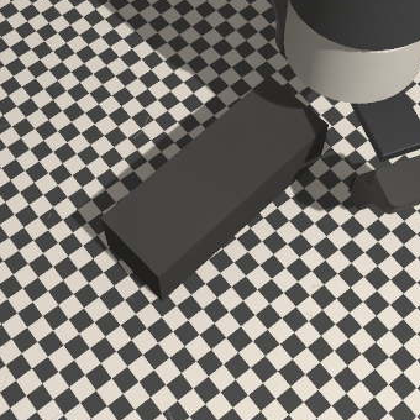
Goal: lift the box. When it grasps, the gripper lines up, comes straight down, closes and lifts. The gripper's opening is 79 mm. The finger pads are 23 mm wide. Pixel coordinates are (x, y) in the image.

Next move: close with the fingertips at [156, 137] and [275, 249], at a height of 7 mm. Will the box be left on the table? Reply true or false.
false
